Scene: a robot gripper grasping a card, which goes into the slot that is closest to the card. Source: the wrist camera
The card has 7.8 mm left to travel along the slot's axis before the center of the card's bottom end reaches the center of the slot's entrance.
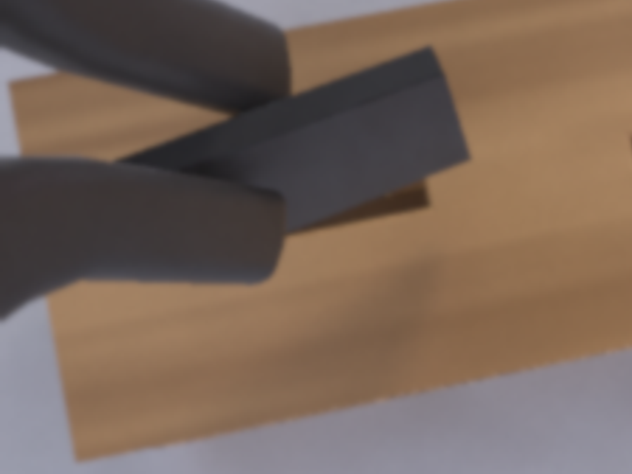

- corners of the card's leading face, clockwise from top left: [180, 248], [462, 138], [472, 160], [191, 271]
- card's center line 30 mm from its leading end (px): [252, 135]
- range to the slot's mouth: 12.5 cm
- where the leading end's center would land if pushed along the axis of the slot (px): [364, 211]
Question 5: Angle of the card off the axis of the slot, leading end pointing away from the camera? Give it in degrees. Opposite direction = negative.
11
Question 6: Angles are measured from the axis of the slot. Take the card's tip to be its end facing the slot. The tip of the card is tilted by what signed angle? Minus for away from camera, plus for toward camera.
-11°
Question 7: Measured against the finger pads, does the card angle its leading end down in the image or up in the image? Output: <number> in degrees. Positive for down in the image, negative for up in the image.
4
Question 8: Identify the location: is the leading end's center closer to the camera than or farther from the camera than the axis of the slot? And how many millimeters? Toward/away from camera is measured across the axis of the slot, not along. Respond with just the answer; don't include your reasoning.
closer, 6.2 mm
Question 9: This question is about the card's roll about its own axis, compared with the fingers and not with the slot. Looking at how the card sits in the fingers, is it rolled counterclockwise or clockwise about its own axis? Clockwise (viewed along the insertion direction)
counterclockwise
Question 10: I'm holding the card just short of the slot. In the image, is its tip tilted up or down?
Down
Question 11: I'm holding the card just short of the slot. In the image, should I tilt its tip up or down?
Up
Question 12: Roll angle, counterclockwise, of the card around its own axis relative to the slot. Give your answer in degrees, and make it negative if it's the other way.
13
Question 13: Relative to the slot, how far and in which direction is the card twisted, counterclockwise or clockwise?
It's twisted 13° counterclockwise.
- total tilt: 12°
